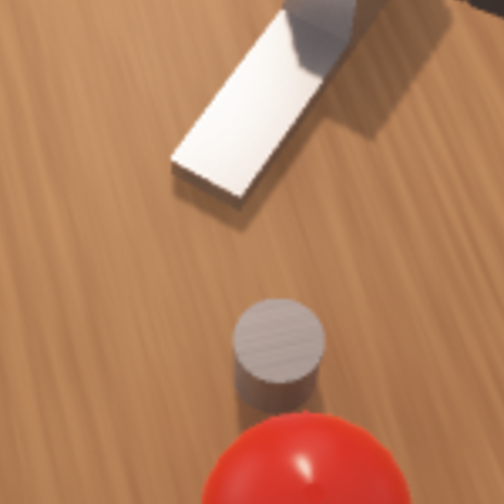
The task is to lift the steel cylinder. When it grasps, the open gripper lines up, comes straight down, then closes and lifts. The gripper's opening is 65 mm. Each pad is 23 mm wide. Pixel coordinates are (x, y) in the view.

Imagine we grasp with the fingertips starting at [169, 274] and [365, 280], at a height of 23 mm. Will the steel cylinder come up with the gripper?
No
